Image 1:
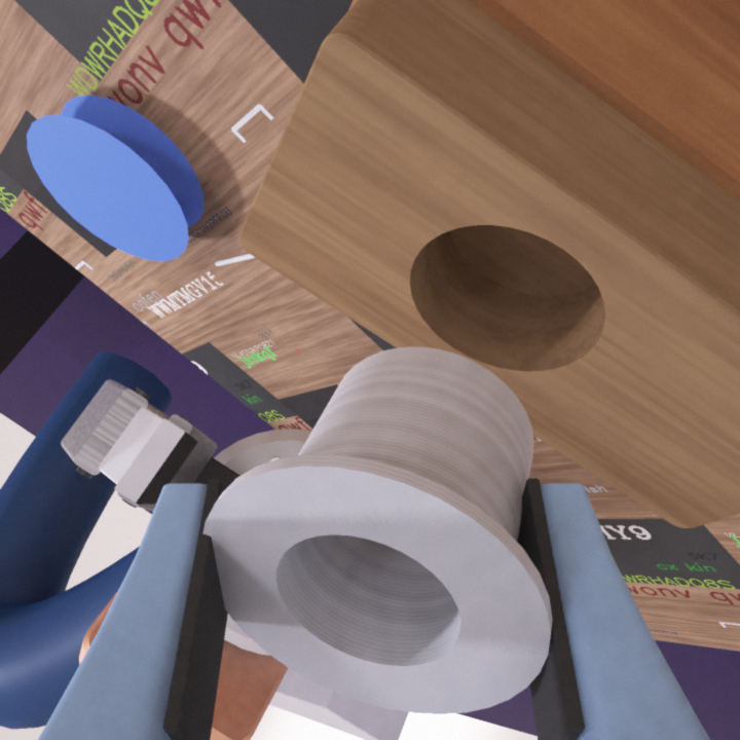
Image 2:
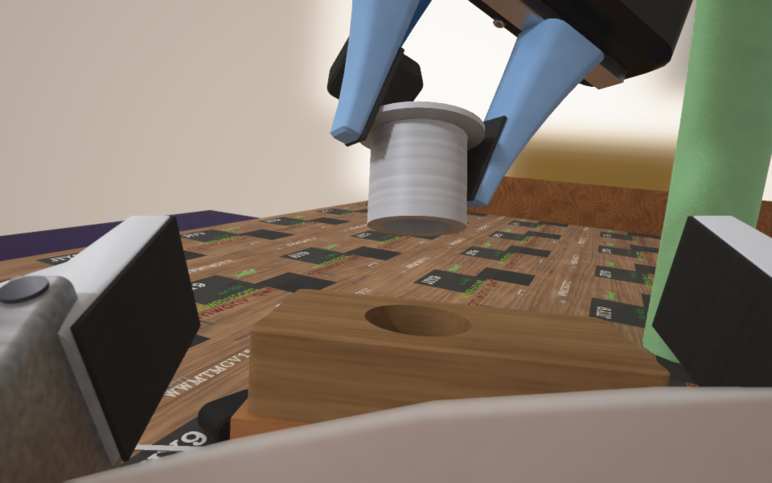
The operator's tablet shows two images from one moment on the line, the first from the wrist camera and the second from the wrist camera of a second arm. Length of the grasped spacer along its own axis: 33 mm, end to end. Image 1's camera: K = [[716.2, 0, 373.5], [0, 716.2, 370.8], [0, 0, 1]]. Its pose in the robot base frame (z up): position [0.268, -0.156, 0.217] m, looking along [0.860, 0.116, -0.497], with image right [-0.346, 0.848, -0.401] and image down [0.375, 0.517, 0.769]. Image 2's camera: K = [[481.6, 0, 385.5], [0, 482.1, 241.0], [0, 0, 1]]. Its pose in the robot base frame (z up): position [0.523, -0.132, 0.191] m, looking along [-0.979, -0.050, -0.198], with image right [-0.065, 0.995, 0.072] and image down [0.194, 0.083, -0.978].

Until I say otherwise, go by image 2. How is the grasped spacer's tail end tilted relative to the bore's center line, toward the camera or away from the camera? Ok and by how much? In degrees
17.1° away

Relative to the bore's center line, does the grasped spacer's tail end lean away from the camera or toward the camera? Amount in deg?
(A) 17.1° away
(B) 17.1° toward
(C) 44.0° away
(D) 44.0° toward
A

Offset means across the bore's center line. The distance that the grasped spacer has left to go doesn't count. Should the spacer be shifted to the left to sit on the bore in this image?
No

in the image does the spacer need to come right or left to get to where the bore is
right

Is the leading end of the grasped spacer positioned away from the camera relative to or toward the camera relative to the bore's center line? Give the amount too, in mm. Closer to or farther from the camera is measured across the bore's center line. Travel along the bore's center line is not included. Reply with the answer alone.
1.2 mm toward

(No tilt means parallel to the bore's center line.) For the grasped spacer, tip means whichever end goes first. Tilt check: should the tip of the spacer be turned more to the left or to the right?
left

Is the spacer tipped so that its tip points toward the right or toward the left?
Its tip points toward the right.
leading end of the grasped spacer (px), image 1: (429, 434)
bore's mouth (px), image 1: (503, 304)
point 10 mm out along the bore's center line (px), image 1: (487, 344)
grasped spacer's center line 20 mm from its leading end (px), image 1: (395, 525)
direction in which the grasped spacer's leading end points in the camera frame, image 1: [0.29, -0.55, 0.78]
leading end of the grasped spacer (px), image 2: (416, 226)
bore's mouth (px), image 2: (417, 319)
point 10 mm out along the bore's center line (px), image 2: (420, 290)
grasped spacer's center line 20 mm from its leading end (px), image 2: (418, 168)
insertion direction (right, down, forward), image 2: [-0.08, 0.99, 0.13]
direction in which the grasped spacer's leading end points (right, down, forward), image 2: [-0.04, 0.98, -0.17]
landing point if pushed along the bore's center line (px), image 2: (408, 319)
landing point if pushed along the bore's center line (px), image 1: (485, 299)
